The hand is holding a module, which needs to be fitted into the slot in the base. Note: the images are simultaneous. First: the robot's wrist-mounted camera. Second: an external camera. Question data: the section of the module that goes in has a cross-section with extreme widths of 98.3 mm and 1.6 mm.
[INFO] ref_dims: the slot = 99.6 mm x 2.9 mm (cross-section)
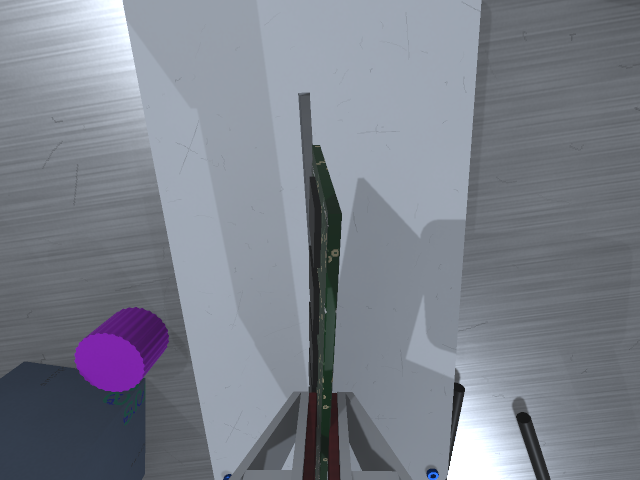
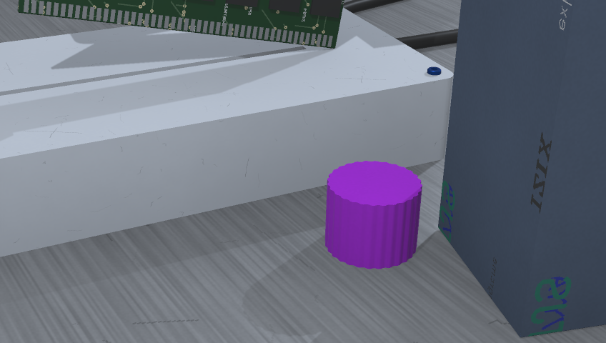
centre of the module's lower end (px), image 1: [313, 329]
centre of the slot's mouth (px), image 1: [315, 278]
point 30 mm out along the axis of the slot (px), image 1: [308, 335]
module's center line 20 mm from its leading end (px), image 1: [319, 395]
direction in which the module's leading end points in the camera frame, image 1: [-0.11, -0.49, 0.86]
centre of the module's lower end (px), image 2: [188, 31]
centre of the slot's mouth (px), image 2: [156, 70]
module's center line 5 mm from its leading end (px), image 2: [190, 15]
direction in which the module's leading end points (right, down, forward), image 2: [-0.18, 0.94, 0.28]
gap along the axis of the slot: 11 mm
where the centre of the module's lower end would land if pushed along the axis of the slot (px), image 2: [189, 65]
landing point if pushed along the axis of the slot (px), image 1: [315, 309]

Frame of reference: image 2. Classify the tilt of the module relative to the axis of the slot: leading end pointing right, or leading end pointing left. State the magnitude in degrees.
11° left

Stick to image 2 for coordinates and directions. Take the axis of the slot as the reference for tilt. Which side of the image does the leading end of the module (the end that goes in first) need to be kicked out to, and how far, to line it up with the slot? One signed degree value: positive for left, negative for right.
-11°

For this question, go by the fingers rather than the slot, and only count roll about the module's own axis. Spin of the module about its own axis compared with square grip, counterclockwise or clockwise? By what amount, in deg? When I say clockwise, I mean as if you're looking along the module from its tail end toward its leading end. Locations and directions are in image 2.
1° clockwise

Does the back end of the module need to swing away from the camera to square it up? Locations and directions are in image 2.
No

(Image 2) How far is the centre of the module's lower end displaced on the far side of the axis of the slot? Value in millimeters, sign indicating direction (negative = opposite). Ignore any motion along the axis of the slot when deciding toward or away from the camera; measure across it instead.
+3

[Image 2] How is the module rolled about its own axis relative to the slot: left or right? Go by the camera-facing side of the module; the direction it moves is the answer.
left

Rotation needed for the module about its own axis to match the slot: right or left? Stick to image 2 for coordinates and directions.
right

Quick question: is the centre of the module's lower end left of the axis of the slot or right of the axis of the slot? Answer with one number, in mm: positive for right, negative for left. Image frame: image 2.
+10
